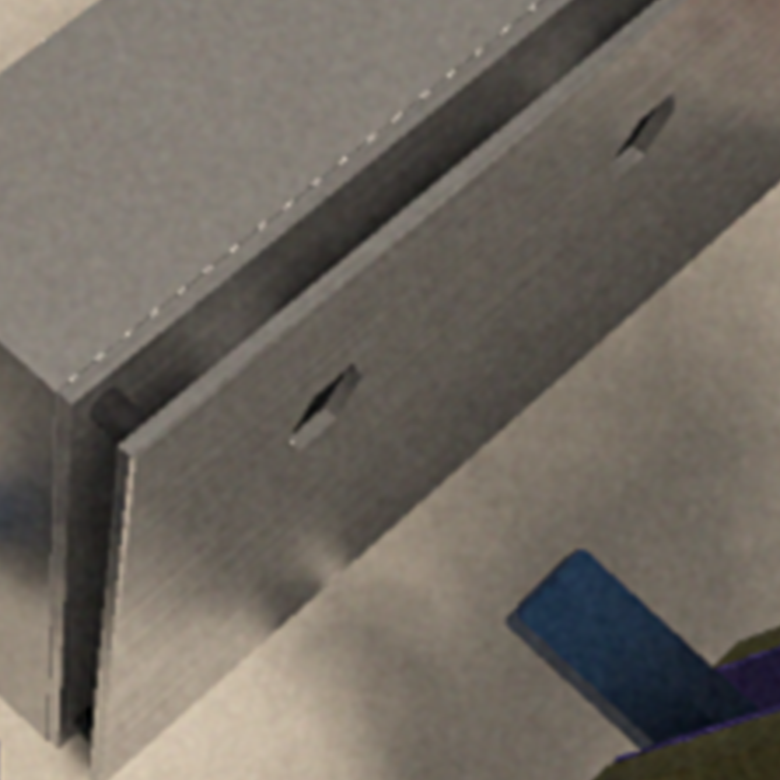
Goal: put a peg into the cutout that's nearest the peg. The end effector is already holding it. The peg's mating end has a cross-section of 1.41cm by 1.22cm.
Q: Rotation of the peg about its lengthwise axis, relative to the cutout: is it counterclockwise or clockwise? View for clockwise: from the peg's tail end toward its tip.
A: Clockwise
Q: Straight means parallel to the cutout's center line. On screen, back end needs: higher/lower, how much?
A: Higher, 3°
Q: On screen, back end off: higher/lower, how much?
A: Lower, 3°
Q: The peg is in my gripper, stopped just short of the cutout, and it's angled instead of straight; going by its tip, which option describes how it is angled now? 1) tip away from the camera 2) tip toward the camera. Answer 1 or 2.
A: 2
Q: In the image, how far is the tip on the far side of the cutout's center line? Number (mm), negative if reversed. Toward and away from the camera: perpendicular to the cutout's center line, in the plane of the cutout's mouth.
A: -1
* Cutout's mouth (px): x=325, y=408
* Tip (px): x=541, y=584
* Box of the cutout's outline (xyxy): [289, 365, 361, 448]
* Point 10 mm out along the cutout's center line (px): x=380, y=454
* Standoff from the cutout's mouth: 38 mm
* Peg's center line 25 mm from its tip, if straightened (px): x=694, y=713
